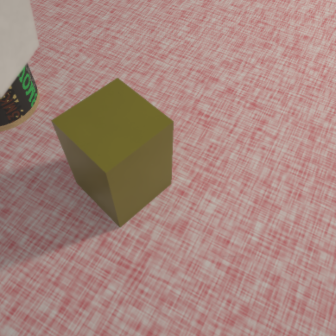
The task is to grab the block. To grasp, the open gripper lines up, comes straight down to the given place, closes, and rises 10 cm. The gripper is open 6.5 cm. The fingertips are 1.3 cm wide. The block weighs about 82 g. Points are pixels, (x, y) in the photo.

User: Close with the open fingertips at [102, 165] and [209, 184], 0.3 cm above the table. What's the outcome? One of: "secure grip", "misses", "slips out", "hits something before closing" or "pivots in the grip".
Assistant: hits something before closing
